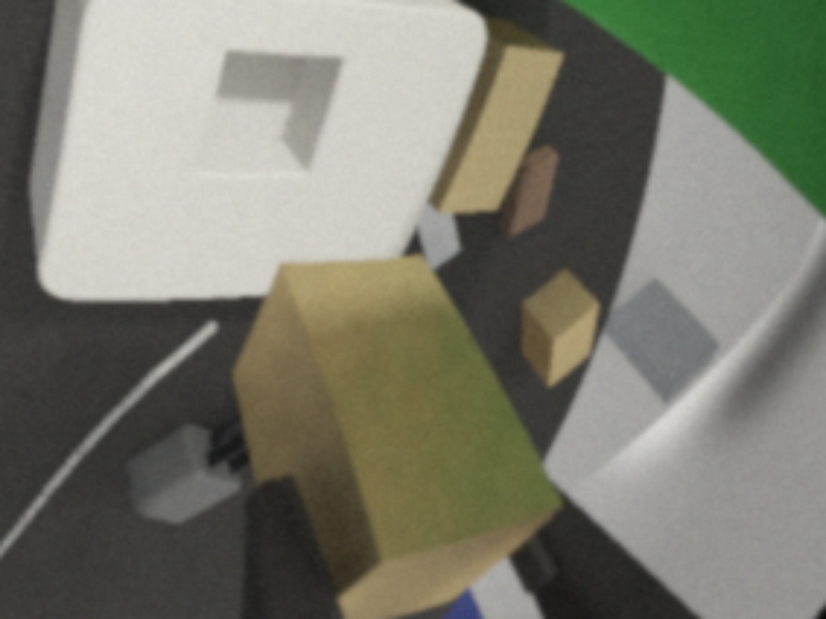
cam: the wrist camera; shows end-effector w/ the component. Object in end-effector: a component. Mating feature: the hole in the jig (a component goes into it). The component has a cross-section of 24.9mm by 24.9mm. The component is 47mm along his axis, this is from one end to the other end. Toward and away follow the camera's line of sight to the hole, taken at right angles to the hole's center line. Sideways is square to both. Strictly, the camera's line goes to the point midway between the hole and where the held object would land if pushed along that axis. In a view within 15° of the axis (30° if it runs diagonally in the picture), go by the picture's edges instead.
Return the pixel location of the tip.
[327, 319]

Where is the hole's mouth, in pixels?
[271, 118]

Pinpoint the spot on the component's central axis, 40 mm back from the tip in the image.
[408, 537]

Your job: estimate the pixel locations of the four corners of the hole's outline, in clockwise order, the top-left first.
[227, 52], [345, 59], [308, 174], [195, 174]

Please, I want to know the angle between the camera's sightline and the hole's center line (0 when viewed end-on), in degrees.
38 deg

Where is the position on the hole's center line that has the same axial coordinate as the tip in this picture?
[365, 241]

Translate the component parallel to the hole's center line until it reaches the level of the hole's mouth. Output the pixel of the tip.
[250, 187]

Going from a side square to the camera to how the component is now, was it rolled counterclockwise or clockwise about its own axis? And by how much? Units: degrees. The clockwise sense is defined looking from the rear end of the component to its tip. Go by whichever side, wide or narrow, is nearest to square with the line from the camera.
clockwise, 35 deg

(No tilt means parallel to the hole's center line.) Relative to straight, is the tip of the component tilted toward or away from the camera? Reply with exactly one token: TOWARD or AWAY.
AWAY

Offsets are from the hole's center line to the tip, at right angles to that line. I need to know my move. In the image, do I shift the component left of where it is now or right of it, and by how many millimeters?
Right of it, 11.0 mm

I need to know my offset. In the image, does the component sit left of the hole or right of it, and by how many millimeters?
Left of it, 11.0 mm

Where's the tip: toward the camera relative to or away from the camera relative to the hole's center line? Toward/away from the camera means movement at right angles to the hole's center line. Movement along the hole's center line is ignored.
away

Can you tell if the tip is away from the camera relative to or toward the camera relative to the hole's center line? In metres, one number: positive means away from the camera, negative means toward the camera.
0.0113

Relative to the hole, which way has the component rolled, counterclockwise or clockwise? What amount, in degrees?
counterclockwise, 2 deg

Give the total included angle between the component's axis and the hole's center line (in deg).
6 deg
